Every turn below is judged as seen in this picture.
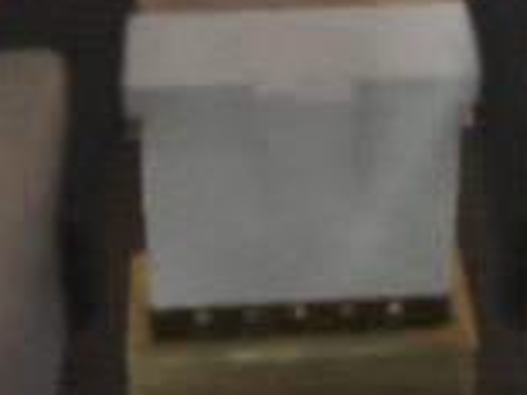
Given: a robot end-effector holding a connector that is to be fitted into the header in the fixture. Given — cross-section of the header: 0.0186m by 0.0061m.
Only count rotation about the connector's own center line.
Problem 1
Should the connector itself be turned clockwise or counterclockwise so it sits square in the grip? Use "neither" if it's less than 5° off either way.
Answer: neither
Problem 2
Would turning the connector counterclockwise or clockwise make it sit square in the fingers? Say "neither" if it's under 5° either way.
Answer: neither
